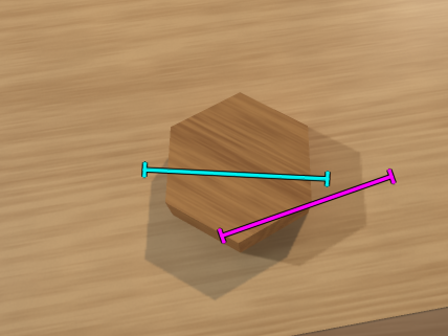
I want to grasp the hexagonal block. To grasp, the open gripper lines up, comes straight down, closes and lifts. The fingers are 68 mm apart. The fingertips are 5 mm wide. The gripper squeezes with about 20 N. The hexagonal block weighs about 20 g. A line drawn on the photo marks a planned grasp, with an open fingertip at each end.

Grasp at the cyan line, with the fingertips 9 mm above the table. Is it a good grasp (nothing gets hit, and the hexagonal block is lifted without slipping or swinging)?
Yes.
